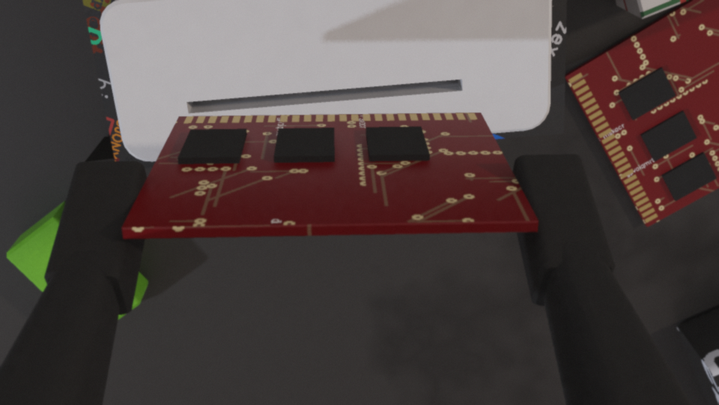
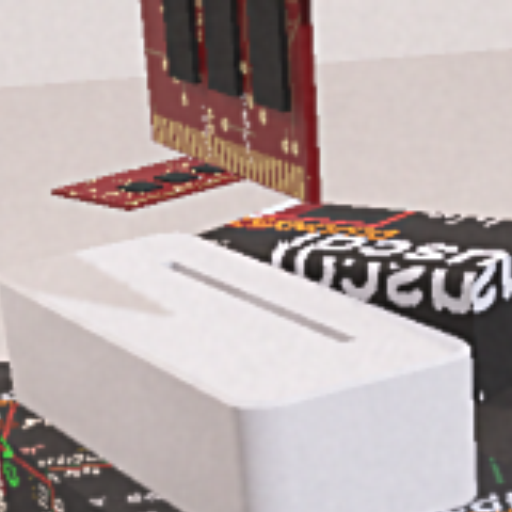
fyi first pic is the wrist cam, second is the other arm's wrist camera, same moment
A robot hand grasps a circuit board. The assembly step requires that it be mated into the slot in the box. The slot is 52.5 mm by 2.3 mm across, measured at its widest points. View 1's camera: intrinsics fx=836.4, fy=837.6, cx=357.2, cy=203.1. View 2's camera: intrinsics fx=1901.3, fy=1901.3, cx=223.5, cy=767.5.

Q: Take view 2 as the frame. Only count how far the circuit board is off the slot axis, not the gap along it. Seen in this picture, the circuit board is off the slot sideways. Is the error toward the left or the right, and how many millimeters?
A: Toward the left, 1.0 mm
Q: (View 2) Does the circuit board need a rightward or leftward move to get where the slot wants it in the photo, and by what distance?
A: Rightward, 1.0 mm
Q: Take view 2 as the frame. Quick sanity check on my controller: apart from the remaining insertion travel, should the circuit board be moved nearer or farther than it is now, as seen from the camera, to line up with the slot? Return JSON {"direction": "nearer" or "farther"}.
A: {"direction": "nearer"}
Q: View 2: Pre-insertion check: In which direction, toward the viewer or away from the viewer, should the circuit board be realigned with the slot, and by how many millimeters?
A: Toward the viewer, 0.8 mm
